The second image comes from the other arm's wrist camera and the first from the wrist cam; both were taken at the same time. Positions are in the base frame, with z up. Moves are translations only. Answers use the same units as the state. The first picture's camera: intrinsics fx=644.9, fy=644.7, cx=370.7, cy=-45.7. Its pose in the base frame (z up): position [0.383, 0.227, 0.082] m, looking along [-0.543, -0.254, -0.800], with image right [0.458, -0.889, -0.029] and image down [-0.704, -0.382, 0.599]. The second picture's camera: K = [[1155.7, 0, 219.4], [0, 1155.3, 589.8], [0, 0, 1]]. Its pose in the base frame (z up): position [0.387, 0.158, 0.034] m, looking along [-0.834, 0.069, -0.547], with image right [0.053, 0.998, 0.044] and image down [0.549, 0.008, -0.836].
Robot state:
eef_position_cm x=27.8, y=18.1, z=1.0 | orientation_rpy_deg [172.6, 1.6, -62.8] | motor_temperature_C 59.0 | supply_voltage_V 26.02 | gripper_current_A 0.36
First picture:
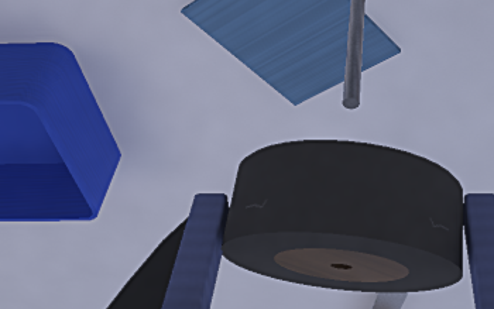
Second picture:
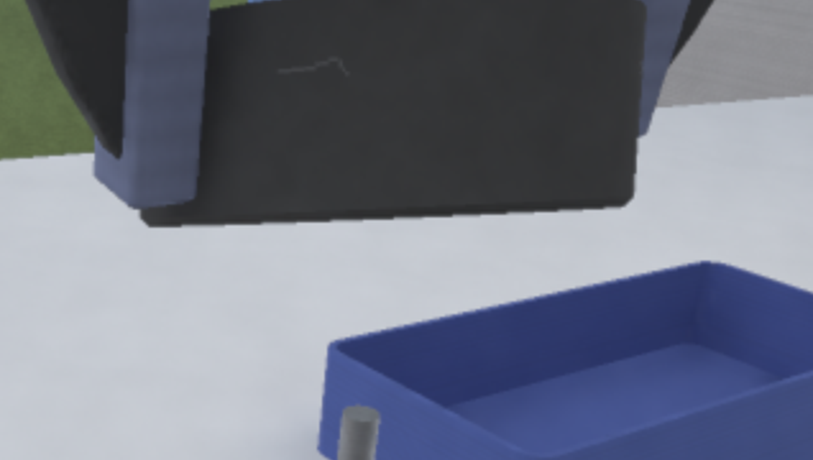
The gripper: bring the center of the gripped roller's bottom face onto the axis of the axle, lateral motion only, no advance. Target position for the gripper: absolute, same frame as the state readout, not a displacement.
x=27.7, y=18.2, z=1.0
